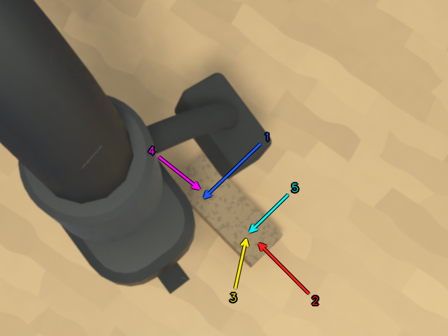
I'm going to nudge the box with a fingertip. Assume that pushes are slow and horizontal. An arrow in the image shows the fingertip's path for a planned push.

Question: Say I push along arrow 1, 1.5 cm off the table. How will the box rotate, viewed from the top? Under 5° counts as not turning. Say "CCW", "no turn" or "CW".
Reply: CCW
